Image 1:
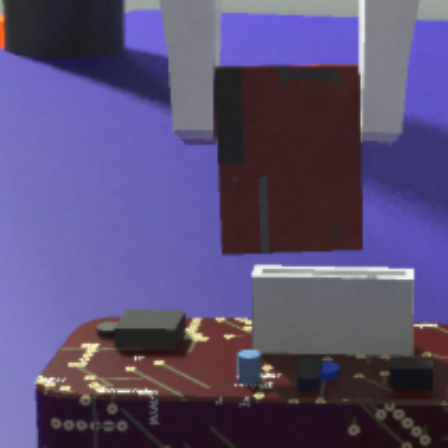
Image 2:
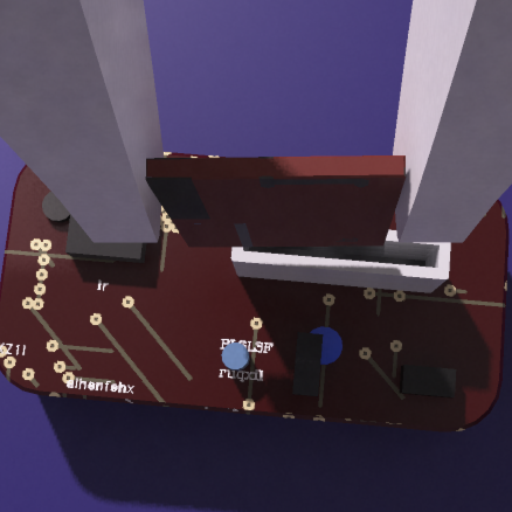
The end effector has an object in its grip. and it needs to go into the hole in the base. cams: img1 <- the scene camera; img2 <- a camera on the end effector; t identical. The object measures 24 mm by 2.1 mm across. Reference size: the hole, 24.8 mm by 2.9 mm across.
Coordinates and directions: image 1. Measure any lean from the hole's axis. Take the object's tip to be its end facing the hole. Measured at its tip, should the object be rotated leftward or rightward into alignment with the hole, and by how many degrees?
Leftward, 2°

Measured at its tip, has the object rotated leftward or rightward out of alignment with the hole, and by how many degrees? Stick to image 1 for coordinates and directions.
Rightward, 2°

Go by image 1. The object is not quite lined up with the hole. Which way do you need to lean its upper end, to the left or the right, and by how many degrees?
To the right, 2°

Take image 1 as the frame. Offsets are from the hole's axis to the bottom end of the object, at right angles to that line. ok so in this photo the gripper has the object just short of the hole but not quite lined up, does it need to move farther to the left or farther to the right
farther to the right

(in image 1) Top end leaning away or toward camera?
away

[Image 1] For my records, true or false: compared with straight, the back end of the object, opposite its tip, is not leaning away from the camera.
False
